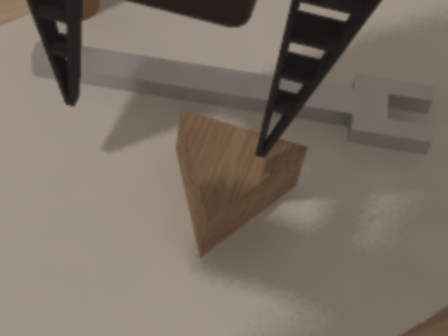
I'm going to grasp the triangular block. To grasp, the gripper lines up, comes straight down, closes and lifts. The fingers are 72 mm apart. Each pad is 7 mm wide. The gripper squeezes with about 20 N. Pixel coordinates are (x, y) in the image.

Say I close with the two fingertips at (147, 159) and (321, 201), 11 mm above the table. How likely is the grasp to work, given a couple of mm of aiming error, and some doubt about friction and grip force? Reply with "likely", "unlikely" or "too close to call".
too close to call
